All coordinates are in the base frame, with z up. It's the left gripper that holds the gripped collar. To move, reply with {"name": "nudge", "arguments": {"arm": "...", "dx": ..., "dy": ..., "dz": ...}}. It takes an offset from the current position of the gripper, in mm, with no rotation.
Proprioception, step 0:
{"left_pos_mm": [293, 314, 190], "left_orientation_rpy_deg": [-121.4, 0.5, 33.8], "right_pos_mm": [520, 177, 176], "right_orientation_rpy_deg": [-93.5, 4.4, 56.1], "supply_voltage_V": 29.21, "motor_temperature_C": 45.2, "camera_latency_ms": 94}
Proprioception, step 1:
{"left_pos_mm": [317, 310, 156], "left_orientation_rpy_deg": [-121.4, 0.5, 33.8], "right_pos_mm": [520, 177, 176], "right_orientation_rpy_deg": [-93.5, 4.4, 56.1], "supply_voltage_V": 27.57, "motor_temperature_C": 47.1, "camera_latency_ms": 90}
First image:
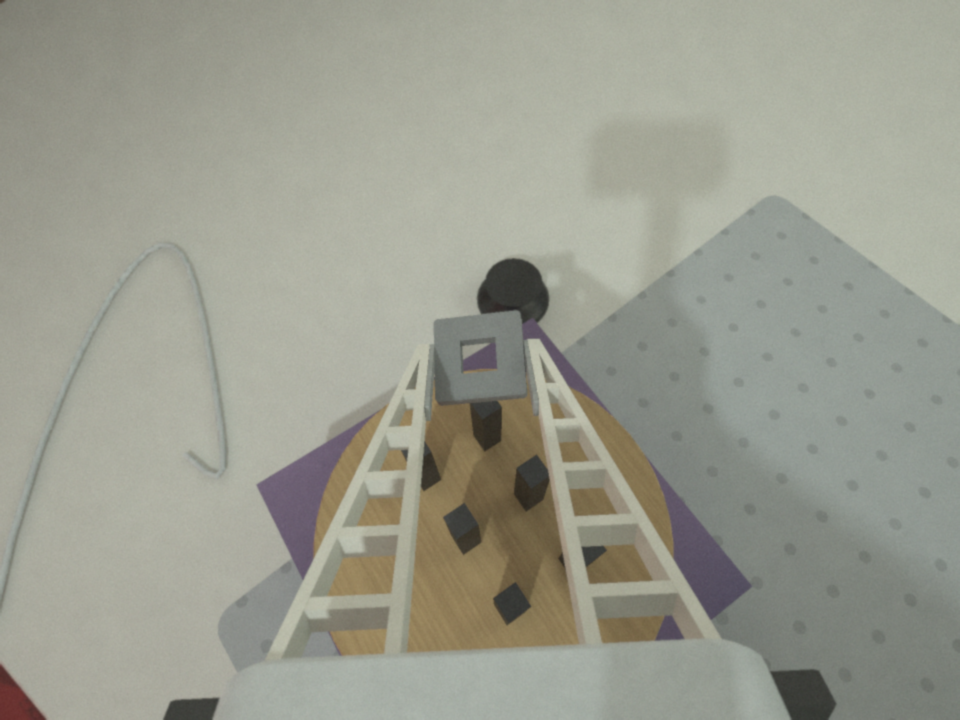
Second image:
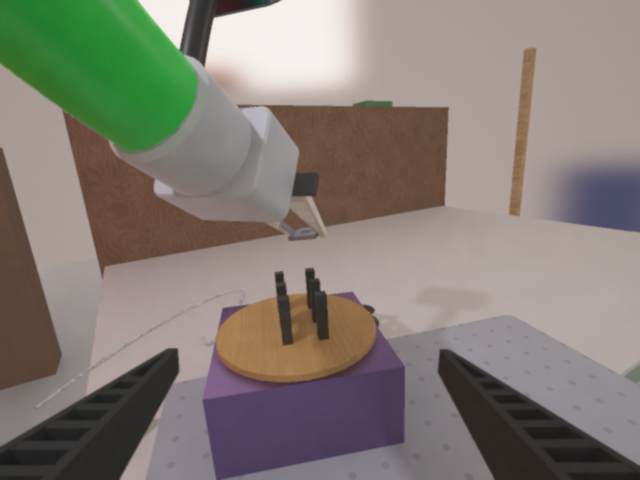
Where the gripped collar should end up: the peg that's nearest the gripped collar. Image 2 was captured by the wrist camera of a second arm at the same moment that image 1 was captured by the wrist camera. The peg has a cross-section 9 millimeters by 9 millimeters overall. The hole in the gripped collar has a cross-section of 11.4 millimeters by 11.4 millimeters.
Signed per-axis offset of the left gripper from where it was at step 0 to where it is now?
[24, -4, -34]

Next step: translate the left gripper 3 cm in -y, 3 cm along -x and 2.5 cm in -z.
{"name": "nudge", "arguments": {"arm": "left", "dx": -30, "dy": -30, "dz": -25}}
